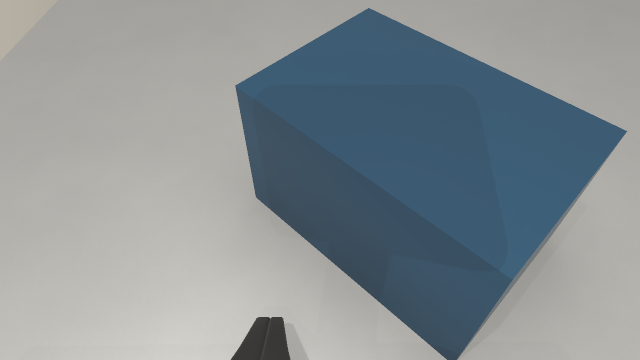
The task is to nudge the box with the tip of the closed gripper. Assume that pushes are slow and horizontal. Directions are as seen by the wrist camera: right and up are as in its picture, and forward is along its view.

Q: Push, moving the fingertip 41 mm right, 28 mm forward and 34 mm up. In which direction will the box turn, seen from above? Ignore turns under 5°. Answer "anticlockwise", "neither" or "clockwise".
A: neither

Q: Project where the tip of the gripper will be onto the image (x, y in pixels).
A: [392, 210]

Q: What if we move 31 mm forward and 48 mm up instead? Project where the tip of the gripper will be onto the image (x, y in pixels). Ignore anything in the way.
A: [279, 171]

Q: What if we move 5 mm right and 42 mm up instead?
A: [288, 187]

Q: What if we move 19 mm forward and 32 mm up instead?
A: [276, 216]

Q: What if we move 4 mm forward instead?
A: [271, 323]
